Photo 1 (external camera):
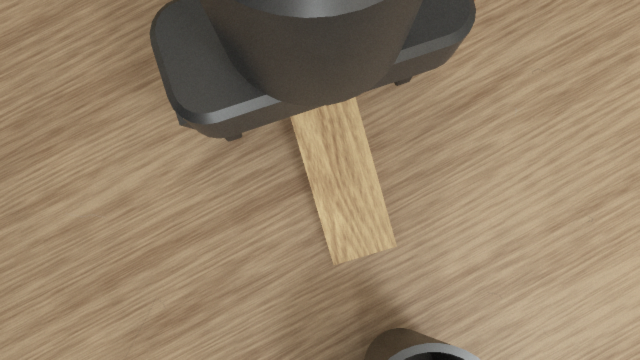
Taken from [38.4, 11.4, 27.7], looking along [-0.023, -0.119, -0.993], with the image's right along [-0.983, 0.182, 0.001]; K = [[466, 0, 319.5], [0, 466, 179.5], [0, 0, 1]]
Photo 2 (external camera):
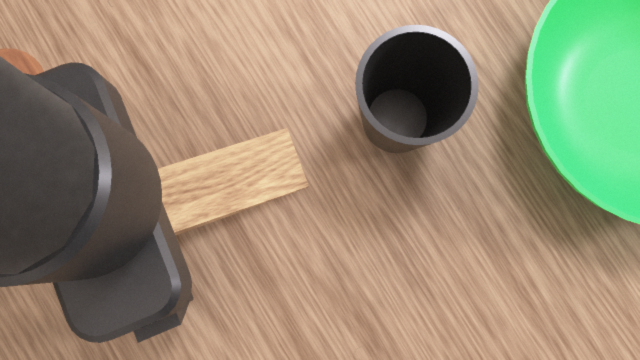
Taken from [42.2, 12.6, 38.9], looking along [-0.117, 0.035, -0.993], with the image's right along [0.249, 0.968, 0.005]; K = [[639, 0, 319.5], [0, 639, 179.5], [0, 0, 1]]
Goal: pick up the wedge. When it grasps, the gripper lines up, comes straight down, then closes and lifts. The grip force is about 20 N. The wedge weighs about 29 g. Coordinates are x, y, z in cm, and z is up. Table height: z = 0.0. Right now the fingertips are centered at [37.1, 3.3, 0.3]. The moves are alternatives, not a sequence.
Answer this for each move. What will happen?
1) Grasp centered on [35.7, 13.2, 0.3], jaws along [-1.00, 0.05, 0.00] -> It slips out as the fingers close.
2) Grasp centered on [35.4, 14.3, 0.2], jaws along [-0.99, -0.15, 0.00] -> The body of the gripper hits the cup on the way in.
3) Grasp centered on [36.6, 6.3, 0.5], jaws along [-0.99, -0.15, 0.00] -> It's held firmly, and lifts cleanly.
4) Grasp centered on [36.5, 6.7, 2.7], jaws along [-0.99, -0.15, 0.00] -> The fingers miss it, and close on air.
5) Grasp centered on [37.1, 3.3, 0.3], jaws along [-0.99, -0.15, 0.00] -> It's held firmly, and lifts cleanly.
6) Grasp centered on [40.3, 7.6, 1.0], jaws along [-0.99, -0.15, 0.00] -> A finger hits the wedge on the way in.
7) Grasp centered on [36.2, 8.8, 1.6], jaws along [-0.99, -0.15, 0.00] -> The fingers miss it, and close on air.
